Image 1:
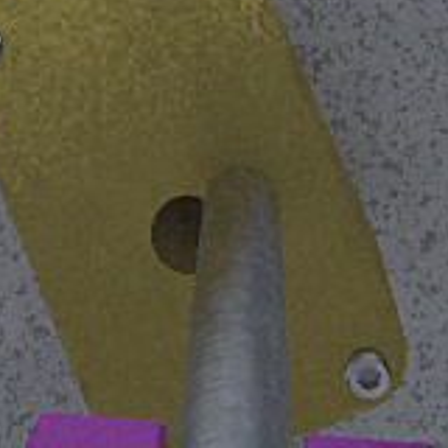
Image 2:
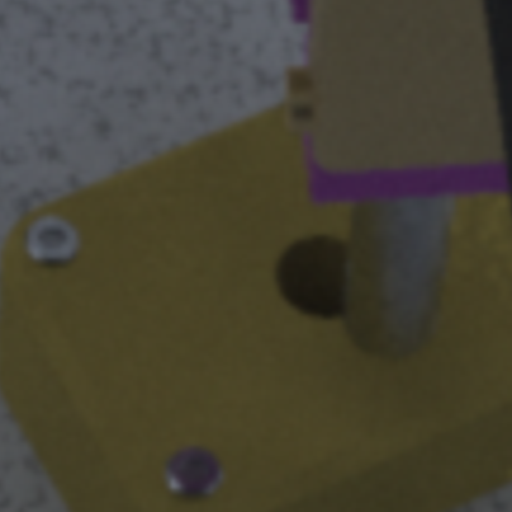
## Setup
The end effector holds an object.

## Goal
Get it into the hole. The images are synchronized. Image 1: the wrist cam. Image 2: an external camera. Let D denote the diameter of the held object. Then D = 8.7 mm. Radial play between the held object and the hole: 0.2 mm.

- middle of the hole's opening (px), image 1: (189, 234)
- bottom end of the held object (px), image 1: (241, 202)
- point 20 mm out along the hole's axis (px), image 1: (173, 339)
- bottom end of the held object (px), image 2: (389, 318)
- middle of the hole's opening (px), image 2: (323, 276)
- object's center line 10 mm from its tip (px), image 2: (396, 264)
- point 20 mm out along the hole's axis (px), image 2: (352, 164)
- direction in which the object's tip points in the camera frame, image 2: [0.11, 0.48, 0.87]
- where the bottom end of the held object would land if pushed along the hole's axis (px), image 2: (385, 331)
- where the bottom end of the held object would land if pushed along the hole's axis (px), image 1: (241, 192)
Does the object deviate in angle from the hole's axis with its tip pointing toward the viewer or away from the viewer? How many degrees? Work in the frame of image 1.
5.2° toward
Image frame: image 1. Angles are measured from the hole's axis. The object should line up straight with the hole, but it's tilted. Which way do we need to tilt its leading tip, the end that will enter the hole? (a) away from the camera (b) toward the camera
a
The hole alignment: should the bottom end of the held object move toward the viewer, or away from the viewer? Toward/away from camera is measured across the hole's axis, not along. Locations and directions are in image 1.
away
